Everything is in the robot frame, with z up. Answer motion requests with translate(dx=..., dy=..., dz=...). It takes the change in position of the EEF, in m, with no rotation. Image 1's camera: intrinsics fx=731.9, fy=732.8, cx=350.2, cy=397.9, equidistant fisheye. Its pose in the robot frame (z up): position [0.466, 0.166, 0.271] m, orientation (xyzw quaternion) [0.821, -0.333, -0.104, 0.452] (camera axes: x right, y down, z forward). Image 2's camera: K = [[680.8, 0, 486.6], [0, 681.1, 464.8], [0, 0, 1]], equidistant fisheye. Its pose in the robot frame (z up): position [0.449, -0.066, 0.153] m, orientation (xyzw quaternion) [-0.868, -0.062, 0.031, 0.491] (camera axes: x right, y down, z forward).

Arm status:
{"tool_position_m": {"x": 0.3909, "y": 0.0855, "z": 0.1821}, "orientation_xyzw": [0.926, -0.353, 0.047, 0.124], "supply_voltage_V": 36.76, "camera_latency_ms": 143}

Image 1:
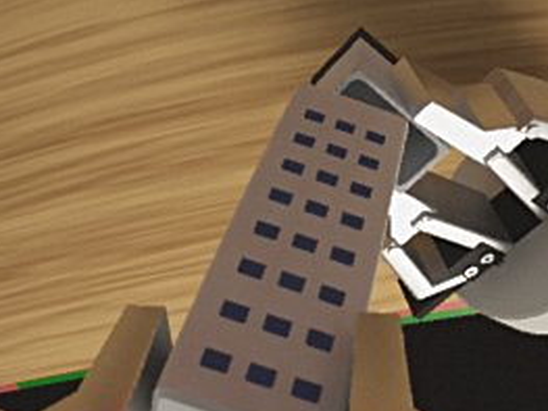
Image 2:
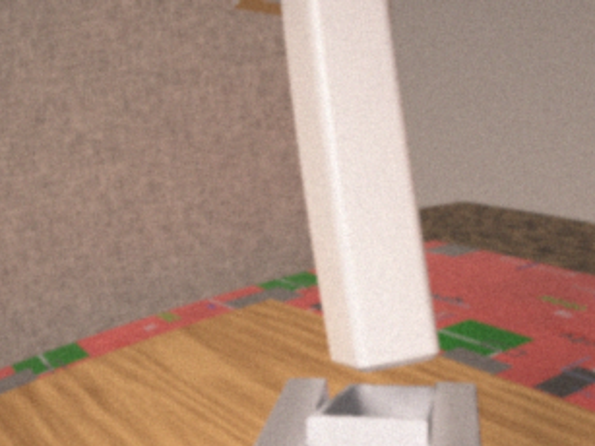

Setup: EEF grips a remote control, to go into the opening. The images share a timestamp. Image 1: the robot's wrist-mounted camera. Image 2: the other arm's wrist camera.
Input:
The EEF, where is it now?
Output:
{"x": 0.3909, "y": 0.0855, "z": 0.1821}
